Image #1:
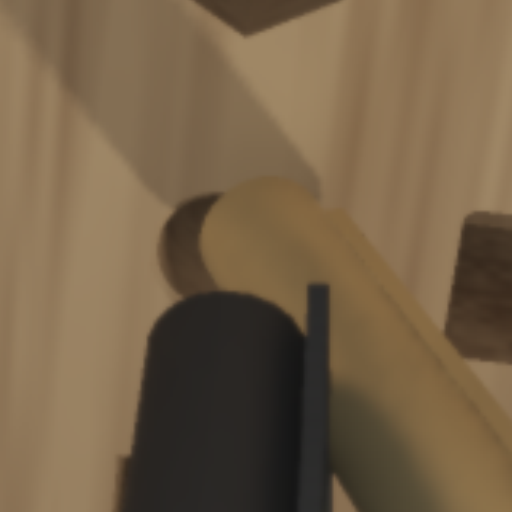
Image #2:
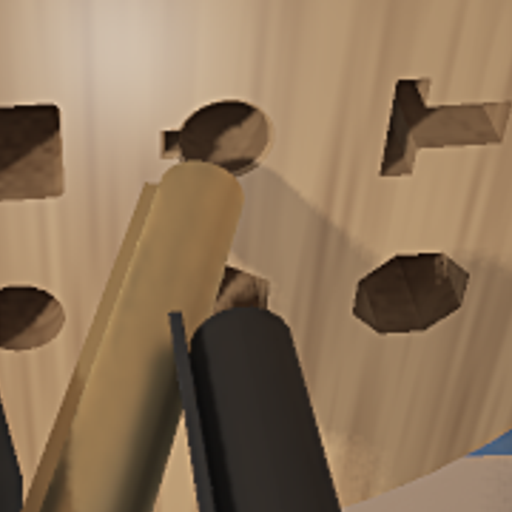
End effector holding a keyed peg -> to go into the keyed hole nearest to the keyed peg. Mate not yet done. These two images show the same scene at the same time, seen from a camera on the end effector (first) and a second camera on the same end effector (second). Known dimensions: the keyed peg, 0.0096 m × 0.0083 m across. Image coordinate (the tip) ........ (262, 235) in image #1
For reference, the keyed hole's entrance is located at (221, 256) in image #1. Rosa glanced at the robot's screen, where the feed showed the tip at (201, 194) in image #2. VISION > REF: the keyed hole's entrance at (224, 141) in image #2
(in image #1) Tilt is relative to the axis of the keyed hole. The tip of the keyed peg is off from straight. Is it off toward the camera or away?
away

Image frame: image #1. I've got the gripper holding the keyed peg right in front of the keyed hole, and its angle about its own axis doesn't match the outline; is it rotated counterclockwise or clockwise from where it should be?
It's rotated 8° counterclockwise from where it should be.

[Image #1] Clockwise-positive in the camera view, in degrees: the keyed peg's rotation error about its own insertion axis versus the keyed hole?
-8°

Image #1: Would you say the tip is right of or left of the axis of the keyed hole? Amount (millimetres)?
right, 2 mm

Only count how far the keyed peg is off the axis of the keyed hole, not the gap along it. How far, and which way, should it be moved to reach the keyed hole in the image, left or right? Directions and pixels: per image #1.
2 mm left

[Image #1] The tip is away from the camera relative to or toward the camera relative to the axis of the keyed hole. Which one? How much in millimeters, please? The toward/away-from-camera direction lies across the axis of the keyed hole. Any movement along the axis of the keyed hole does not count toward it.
toward, 4 mm

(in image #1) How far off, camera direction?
4 mm too close to the camera.

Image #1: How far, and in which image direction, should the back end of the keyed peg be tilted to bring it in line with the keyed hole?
20° to the left
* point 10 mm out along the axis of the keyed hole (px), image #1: (210, 331)
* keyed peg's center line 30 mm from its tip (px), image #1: (432, 481)
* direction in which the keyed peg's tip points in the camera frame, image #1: [-0.34, -0.44, 0.83]
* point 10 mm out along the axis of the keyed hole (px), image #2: (240, 208)
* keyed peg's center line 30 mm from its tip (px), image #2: (120, 439)
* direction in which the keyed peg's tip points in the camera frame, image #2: [0.31, -0.72, 0.62]
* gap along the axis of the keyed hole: 3 mm
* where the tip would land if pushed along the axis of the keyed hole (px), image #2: (197, 172)
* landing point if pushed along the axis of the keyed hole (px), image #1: (264, 212)
